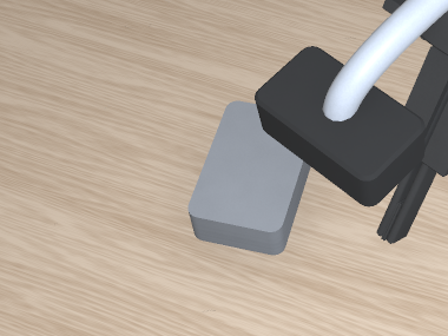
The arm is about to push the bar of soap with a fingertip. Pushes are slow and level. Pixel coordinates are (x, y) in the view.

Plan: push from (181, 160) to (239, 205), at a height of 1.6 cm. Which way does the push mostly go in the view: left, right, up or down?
right

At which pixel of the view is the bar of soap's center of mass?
(255, 176)

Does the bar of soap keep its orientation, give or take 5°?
No.
